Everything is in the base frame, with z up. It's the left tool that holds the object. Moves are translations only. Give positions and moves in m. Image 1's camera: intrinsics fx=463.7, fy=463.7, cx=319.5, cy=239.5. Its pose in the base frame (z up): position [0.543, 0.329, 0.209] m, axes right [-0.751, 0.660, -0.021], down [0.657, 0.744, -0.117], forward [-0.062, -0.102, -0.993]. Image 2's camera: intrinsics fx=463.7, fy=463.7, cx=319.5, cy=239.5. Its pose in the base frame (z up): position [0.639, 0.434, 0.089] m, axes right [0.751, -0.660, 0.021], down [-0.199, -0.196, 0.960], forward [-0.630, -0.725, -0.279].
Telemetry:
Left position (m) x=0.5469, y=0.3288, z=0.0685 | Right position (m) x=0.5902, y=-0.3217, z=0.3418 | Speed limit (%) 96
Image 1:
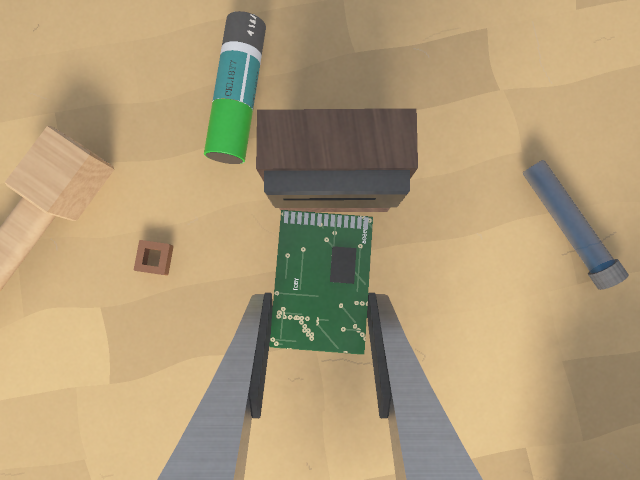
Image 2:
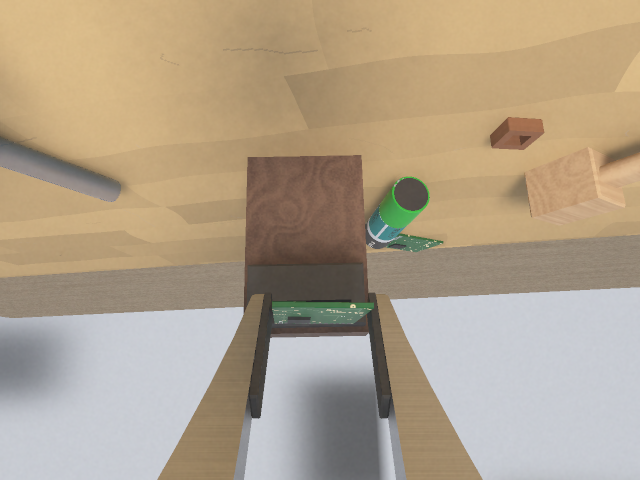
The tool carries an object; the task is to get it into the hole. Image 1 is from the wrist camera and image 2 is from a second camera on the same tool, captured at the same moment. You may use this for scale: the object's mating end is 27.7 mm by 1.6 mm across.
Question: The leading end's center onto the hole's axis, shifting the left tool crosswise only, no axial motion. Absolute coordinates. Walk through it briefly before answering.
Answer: Now at x=0.5469, y=0.3288, z=0.0685
Move by x=-0.0005, y=0.0005, z=-0.0069
x: 0.5469 - 0.0005 = 0.5464
y: 0.3288 + 0.0005 = 0.3293
z: 0.0685 - 0.0069 = 0.0616
Final answer: x=0.5464, y=0.3293, z=0.0616
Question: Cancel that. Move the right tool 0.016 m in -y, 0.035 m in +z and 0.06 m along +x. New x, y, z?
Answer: x=0.6502, y=-0.3377, z=0.3768
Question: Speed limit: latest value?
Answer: 96%
